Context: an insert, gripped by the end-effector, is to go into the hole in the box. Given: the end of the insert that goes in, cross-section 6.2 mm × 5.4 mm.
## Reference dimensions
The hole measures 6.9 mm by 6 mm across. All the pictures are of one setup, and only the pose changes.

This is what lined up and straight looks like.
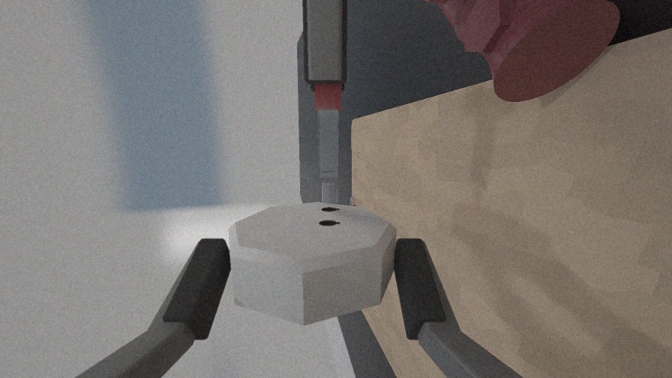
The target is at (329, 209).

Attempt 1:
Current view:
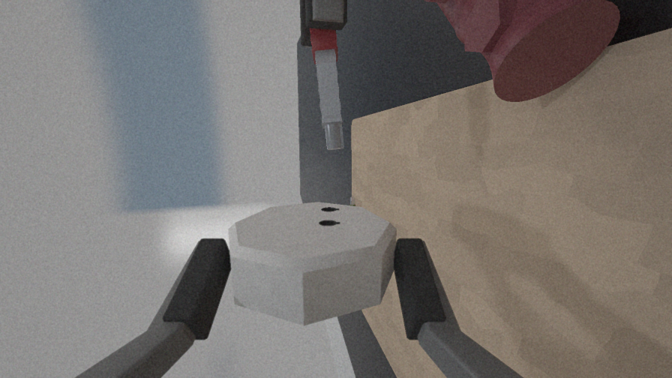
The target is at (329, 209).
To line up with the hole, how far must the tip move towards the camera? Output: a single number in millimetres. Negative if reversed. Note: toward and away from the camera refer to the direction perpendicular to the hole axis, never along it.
+1.9
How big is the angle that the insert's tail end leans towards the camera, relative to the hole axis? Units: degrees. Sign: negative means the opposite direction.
-10
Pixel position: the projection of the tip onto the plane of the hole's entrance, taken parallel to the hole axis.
(334, 207)

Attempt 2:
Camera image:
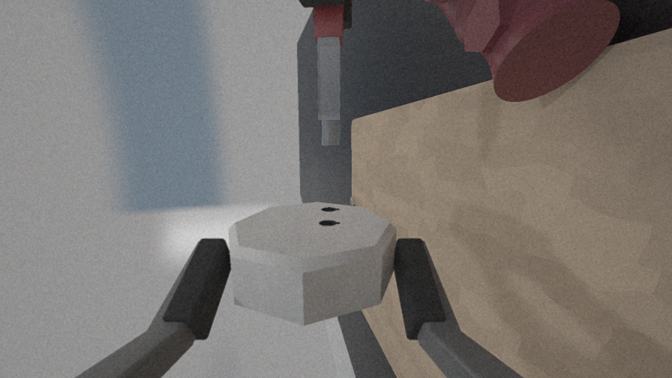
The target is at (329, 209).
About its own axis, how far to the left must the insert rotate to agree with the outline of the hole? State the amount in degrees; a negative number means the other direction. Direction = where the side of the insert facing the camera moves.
-2
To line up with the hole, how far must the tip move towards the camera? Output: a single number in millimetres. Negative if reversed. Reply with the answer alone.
-1.2
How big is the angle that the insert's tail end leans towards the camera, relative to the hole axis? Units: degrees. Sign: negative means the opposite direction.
+1
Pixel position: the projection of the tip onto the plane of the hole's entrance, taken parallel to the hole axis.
(330, 210)

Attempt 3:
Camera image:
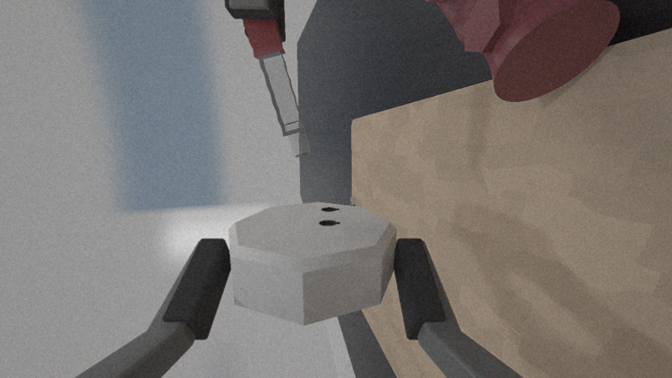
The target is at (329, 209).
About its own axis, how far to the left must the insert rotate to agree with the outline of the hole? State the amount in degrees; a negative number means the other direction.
+4
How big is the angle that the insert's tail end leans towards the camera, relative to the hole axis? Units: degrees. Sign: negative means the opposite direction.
+8
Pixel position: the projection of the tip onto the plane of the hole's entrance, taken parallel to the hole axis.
(303, 209)

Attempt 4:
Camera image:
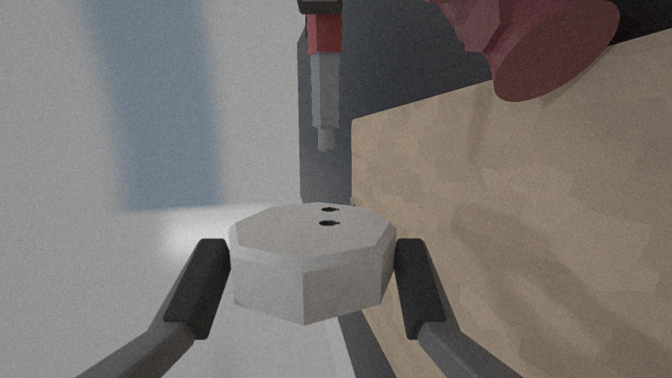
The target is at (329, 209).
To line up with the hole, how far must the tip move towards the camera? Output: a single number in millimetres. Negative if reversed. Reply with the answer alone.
+6.8
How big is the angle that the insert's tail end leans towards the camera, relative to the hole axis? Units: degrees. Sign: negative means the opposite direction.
+8
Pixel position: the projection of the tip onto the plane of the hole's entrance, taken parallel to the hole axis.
(326, 204)

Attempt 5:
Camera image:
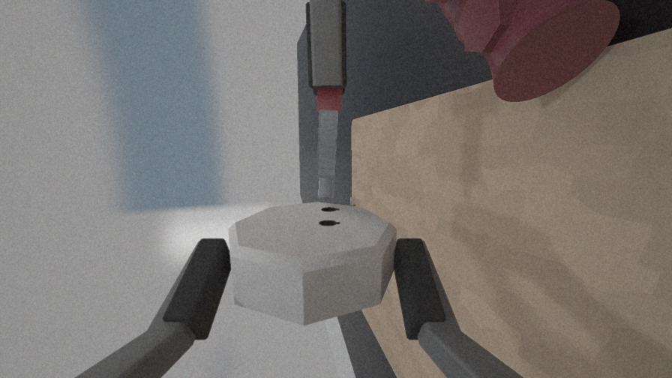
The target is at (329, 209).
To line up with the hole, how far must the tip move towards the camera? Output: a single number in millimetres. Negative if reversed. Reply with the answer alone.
+6.4
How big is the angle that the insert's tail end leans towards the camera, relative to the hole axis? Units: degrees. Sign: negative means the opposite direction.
-4
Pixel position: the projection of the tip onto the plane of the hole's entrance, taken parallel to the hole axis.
(325, 204)

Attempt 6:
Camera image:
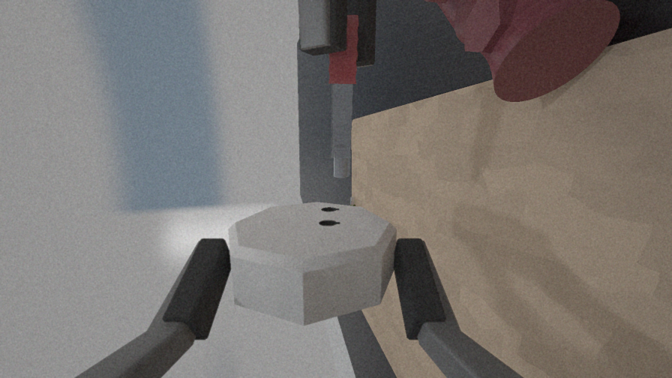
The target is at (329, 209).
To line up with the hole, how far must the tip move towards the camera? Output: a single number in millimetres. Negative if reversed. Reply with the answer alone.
+5.5
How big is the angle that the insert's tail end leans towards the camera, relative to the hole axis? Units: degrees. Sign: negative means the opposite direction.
+10
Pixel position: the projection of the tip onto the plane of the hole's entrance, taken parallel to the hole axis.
(340, 205)

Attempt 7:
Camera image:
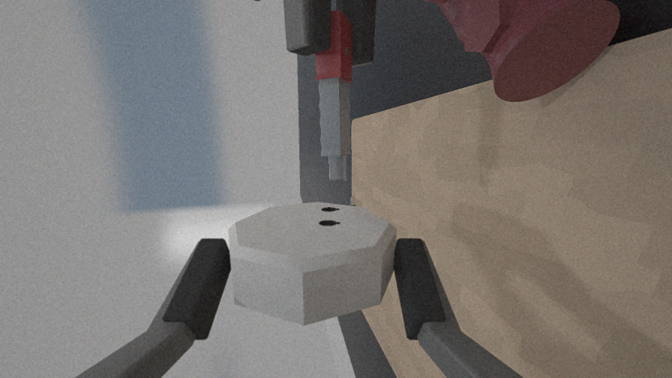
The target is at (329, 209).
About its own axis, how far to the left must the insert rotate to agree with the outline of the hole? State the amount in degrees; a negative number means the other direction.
-22
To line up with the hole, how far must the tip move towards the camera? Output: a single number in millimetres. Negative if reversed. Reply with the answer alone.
-2.7
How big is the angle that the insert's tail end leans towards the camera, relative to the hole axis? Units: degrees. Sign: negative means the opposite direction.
-2
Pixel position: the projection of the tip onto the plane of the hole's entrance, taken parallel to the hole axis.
(336, 211)
